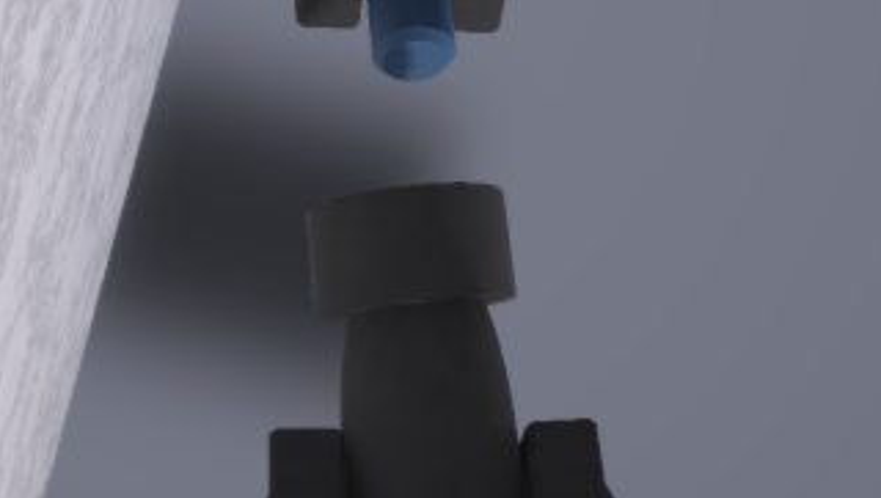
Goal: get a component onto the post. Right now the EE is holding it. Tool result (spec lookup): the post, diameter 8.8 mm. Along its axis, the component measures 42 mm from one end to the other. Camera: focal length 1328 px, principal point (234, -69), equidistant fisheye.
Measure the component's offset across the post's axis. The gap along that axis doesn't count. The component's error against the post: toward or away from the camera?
Away

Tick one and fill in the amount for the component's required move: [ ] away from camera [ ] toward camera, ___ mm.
Toward camera, 4.6 mm

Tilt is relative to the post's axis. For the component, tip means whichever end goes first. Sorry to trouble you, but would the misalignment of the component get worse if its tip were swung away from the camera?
No

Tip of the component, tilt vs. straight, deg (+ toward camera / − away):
22°

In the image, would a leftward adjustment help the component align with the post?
No

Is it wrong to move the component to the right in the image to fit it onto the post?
No

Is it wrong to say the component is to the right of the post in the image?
Yes
